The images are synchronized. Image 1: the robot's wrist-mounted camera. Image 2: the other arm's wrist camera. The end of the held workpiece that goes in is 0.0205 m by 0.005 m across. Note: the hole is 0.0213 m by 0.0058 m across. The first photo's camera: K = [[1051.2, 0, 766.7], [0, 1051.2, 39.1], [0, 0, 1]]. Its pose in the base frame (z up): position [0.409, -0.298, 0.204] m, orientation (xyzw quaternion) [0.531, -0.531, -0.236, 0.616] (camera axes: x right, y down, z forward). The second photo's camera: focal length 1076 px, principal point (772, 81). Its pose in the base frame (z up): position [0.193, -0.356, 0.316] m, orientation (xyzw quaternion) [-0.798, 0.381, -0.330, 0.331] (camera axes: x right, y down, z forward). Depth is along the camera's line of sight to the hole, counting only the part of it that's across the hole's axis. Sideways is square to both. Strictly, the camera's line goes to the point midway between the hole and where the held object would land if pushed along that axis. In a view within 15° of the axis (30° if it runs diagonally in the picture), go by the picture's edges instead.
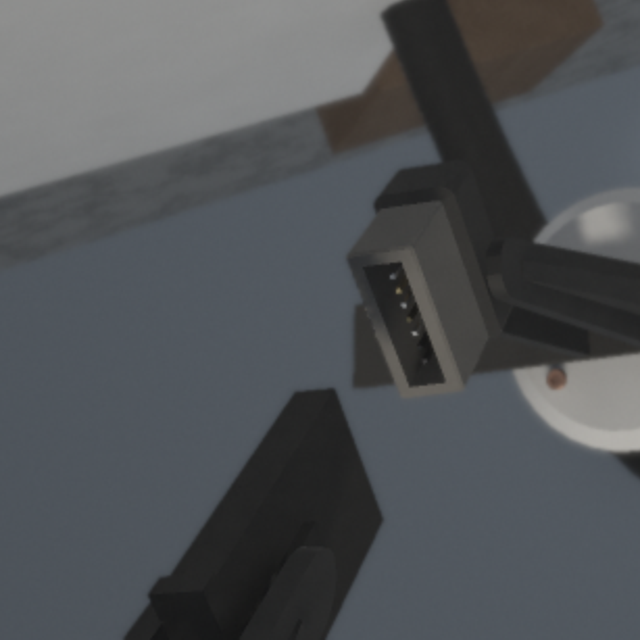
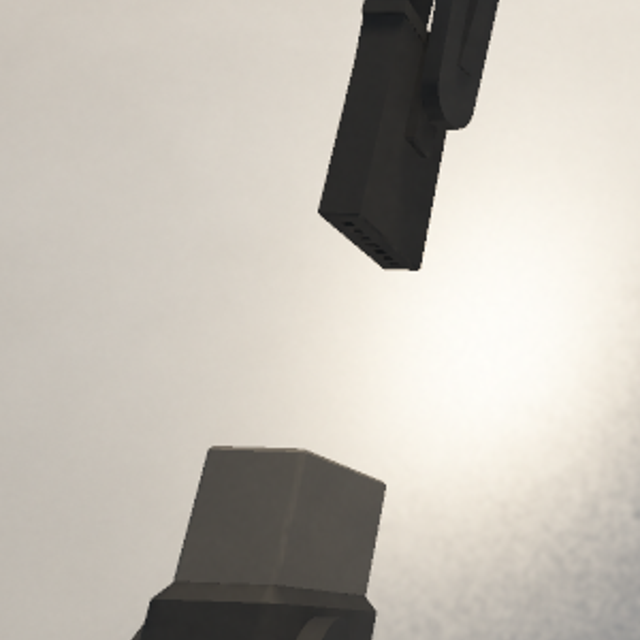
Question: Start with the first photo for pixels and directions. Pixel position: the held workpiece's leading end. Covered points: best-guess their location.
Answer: (341, 455)
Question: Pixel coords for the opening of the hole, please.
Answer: (405, 326)
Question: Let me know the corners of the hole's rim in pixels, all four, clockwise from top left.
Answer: (362, 266), (401, 261), (446, 382), (409, 387)
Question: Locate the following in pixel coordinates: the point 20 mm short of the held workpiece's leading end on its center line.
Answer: (259, 598)
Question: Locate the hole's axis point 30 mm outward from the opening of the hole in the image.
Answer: (311, 485)
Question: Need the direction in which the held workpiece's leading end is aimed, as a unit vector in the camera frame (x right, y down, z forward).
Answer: [0.05, -0.37, 0.93]
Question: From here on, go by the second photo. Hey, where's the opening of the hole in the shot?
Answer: (306, 465)
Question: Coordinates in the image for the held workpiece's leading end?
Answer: (372, 245)
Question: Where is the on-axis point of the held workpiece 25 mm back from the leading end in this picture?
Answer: (410, 65)
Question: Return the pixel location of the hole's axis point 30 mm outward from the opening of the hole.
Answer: (362, 211)
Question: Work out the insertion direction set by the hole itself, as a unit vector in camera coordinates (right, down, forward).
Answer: [-0.03, 0.88, -0.46]
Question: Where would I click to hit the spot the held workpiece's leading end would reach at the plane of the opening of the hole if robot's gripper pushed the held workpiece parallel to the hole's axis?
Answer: (324, 466)
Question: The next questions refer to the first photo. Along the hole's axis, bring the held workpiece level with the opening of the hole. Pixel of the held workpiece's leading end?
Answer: (417, 322)
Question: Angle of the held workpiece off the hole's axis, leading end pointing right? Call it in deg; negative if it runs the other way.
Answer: 0
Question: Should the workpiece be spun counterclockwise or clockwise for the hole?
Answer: Counterclockwise
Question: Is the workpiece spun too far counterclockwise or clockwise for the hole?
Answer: Clockwise
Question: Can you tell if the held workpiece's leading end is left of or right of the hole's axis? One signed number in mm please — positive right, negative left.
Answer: 1.3
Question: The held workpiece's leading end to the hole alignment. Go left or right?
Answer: left
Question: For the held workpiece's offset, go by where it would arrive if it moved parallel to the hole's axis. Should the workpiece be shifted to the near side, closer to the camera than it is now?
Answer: No
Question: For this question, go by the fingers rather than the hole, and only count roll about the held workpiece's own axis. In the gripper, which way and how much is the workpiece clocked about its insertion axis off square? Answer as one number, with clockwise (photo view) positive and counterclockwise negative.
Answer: -10°
